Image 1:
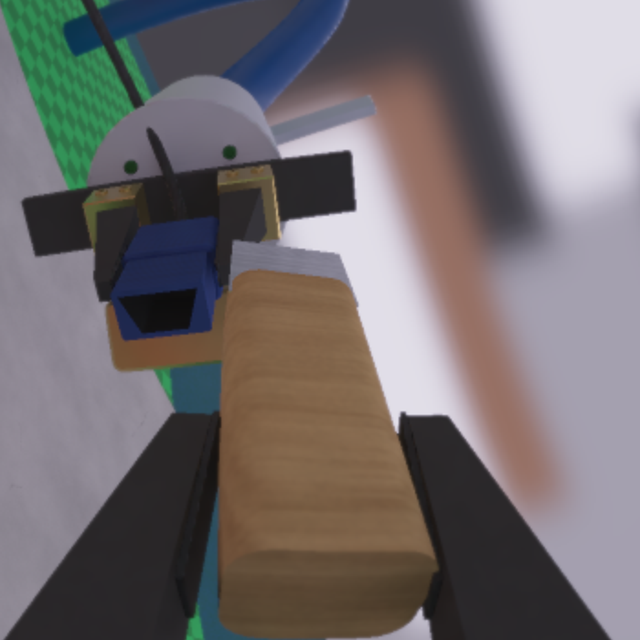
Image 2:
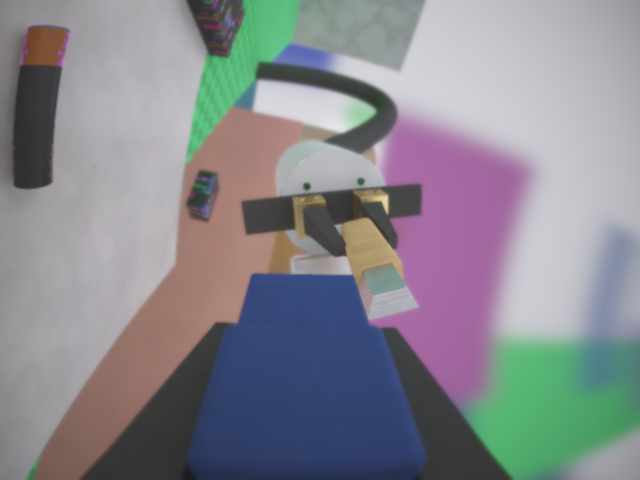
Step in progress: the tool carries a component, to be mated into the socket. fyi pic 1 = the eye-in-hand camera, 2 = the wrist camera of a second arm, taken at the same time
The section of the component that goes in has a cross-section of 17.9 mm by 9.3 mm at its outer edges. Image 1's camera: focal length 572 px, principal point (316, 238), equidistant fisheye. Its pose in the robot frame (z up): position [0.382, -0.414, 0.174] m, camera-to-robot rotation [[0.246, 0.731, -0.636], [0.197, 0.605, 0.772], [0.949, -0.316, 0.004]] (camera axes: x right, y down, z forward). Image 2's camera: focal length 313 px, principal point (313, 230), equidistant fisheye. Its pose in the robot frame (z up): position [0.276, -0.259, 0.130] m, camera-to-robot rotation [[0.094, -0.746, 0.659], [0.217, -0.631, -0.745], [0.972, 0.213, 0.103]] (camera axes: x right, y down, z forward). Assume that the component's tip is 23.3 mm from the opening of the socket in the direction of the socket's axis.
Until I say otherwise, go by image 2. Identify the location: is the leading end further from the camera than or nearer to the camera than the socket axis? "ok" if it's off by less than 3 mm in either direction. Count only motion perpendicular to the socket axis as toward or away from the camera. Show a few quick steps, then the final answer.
Leading end at (391, 303), socket at (302, 300)
Gap along the axis ≈ 23.3 mm
Pushed straight in, it lands at (413, 352)
Its miss has a component of 81.9 px further from the camera
Scale that way ≈ 3.32 px/mm
Offset = 81.9 / 3.32 = 24.7 mm
Answer: further
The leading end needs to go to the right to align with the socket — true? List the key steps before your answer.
Leading end at (391, 303), socket at (302, 300)
Gap along the axis ≈ 23.3 mm
Pushed straight in, it lands at (413, 352)
Its miss has a component of 93.3 px to the right
Scale that way ≈ 4.42 px/mm
Offset = 93.3 / 4.42 = 21.1 mm
Answer: no
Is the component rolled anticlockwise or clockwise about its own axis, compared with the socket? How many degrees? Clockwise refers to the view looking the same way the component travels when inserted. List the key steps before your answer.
Across its leading end, its midline runs from (366, 309) to (415, 296)
Matched to the socket, that would run from (366, 303) to (415, 302)
So it's rolled about 16° clockwise
Answer: 16 deg clockwise
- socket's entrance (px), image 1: (161, 312)
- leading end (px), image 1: (282, 270)
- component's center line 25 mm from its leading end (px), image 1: (291, 347)
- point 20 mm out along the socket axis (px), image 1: (146, 360)
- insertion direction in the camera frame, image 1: [-0.10, -0.34, 0.93]
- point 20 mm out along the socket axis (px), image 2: (301, 259)
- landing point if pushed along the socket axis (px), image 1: (277, 226)
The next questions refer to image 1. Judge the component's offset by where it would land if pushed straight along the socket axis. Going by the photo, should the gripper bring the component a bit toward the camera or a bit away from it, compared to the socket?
A bit away from the camera, 23.9 mm.
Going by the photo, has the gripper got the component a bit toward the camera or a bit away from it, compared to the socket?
A bit toward the camera, 23.9 mm.
